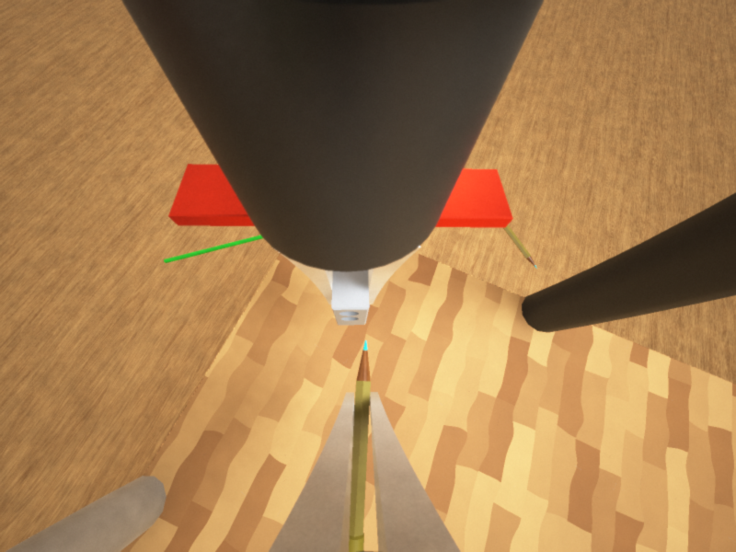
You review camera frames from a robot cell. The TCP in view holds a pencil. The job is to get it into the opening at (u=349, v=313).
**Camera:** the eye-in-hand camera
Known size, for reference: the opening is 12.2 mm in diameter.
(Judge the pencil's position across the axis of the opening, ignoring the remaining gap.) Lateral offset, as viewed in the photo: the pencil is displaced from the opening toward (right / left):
Right
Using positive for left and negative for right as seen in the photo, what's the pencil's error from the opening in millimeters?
-10 mm
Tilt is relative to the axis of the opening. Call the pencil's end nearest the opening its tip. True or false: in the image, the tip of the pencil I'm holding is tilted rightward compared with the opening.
True
